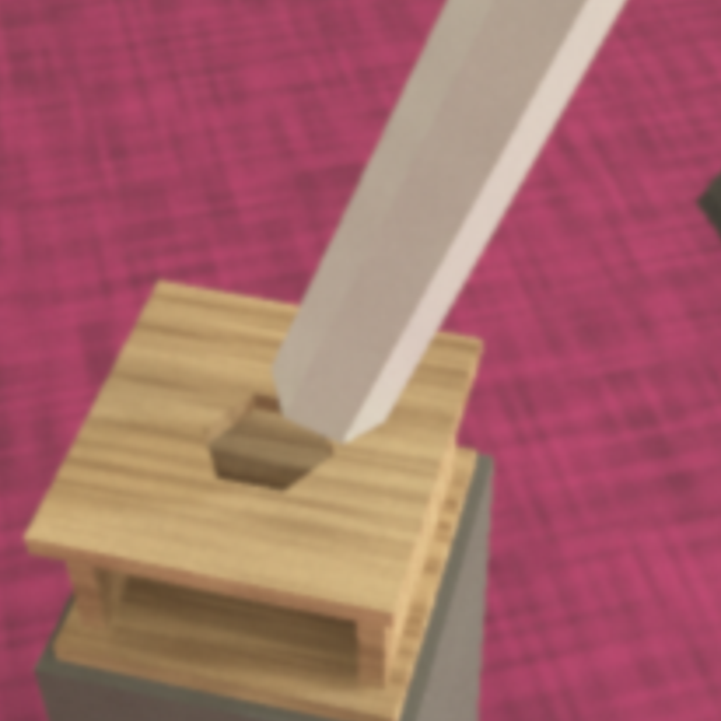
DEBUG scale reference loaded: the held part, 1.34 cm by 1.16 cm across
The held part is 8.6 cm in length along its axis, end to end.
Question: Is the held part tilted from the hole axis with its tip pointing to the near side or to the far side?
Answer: Far side
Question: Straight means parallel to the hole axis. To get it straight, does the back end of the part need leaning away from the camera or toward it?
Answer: Away from the camera
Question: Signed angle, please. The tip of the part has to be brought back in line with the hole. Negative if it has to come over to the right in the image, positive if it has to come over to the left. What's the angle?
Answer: -21°
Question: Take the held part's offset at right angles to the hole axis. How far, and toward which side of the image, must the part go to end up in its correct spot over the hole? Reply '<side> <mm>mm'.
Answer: left 7mm
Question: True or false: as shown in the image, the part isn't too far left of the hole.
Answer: True
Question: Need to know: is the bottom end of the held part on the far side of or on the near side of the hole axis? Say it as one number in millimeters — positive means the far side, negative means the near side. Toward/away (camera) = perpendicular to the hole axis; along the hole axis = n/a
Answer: -2
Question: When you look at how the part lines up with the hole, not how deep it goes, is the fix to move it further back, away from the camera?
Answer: Yes
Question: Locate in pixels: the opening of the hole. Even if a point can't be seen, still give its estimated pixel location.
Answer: [268, 441]
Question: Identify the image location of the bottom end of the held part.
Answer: [326, 397]
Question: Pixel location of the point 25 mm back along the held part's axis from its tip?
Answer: [411, 235]
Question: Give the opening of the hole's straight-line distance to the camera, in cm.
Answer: 18.9 cm
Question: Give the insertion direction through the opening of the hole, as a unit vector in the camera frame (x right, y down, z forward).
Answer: [-0.03, 0.67, 0.74]
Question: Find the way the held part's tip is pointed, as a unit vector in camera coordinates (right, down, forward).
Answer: [-0.39, 0.62, 0.69]
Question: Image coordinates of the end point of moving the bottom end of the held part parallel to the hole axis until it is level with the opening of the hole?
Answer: [329, 453]
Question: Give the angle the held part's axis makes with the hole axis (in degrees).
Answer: 21
